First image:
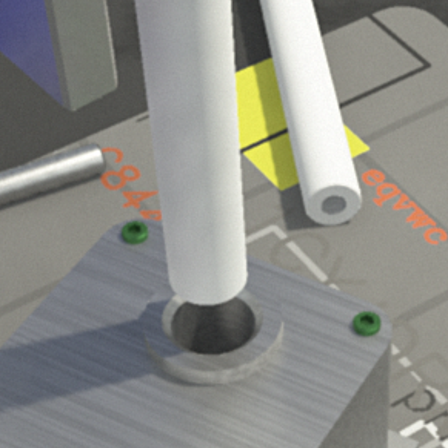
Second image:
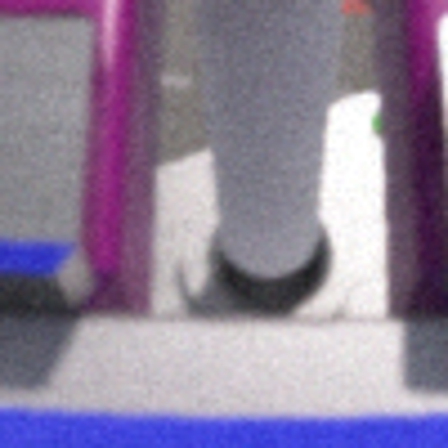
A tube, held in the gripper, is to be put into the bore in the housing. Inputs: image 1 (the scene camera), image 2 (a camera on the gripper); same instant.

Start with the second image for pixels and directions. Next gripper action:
It's lined up and straight, so slide it straight in.

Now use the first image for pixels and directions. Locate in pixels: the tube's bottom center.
(208, 276)

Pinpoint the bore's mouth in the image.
(212, 318)

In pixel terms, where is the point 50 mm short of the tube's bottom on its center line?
(186, 38)

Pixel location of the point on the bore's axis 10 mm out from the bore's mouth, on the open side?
(208, 279)

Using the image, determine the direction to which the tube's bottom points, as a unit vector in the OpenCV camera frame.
[-0.02, 0.60, 0.80]

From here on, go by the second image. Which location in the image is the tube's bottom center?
(268, 230)

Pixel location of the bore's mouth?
(270, 254)

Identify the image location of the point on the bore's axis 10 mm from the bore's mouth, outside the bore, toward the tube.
(268, 232)

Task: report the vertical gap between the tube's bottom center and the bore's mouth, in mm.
10.7 mm

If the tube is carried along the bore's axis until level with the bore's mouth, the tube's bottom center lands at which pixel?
(270, 254)

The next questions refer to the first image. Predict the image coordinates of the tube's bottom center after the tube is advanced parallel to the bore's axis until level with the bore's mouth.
(212, 318)

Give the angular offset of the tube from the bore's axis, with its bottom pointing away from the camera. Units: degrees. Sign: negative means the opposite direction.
1
